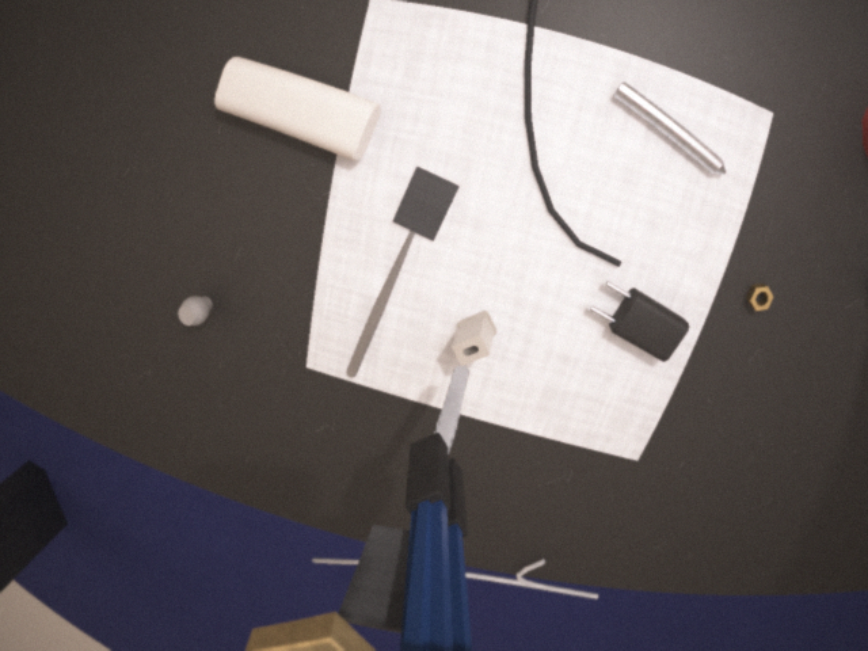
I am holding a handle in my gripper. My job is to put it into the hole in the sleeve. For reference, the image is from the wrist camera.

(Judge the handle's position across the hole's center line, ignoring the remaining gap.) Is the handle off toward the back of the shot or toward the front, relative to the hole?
Toward the front
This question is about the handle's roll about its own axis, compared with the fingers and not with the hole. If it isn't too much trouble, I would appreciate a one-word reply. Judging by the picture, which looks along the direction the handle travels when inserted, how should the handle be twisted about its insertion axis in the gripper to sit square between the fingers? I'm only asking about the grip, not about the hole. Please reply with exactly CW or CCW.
CCW
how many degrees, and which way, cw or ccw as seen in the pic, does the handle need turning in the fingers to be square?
27° ccw
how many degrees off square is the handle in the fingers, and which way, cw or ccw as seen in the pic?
27° cw
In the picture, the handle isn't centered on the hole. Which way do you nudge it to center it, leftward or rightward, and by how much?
Rightward, 1.9 mm
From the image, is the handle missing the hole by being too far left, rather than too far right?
Yes
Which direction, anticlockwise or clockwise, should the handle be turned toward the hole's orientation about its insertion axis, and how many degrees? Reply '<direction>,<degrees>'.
anticlockwise,27
